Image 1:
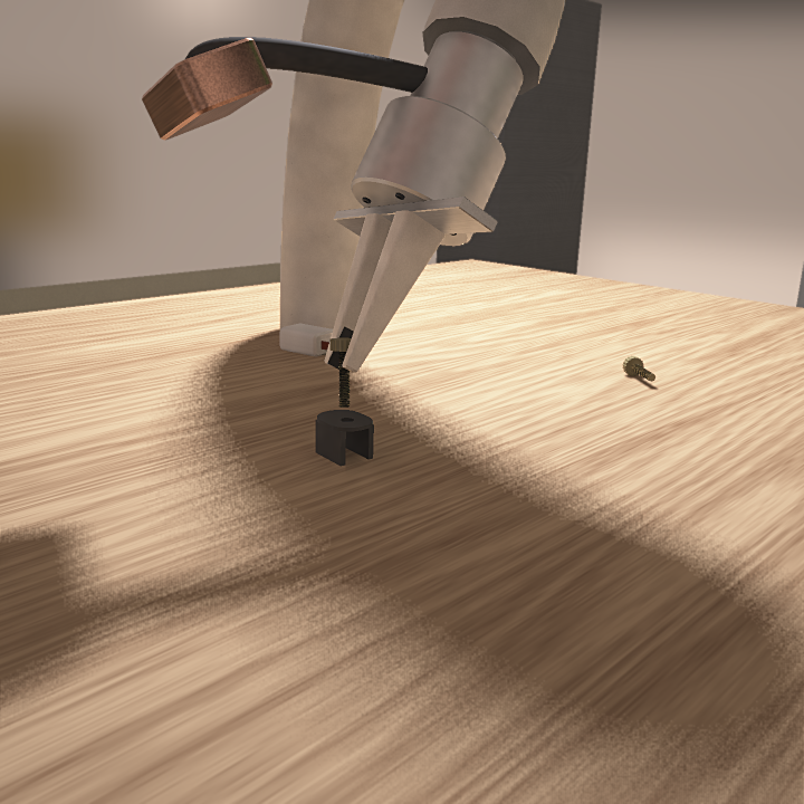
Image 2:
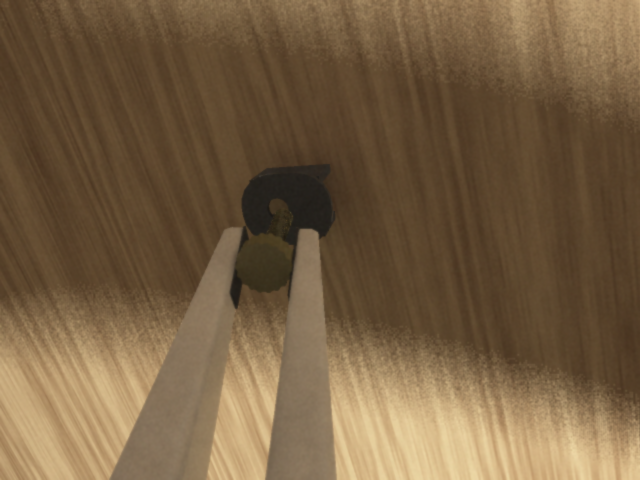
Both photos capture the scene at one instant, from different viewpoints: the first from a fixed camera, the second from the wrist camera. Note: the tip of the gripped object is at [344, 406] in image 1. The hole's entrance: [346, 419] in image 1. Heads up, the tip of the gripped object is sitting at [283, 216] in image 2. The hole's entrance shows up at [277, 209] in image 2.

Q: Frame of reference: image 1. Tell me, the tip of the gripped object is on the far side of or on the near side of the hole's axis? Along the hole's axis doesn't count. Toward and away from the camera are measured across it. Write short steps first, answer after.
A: Image 1: tip at [344, 406], hole at [346, 419]
Image 2: tip at [283, 216], hole at [277, 209]
Let g be the gap along the axis, d the offset away from image 1's camera, and s the offset to the right in image 1
s ≈ -1.4 mm
In image 1 it looks 6.8 mm out along the axis: 0.95 g + 0.31 d = 6.8
In image 2 it looks 3.0 mm across the axis (right is positive): 0.97 d + 0.26 s = 3.0
Solving: g = 6.0 mm, d = 3.5 mm
Answer: Far side
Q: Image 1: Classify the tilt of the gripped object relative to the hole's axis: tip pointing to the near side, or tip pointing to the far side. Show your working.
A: If it were straight, the gripped object would be seen about 73° from end-on
It's seen about 81° from end-on
Its rear end leans 81 - 73 = 8° to the far side, so its tip points to the near side
Answer: Near side
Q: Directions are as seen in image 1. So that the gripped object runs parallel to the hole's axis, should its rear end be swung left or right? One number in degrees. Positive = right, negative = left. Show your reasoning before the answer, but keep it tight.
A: Tip at [344, 406]
30 mm back along its center line: [344, 349]
If it were straight, that would be at [345, 350]
The difference has a component of 1.0 px left
At about 1.96 px/mm, that's 1.0 / 1.96 = 0.5 mm
Its rear end leans asin(0.5 / 30) = 1° that way, so its tip points right
Answer: 1
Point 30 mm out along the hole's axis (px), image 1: [347, 363]
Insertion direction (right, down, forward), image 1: [-0.03, 0.96, 0.29]
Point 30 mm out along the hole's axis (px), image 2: [245, 242]
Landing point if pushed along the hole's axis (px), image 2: [288, 211]
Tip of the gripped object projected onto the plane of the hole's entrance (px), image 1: [344, 417]
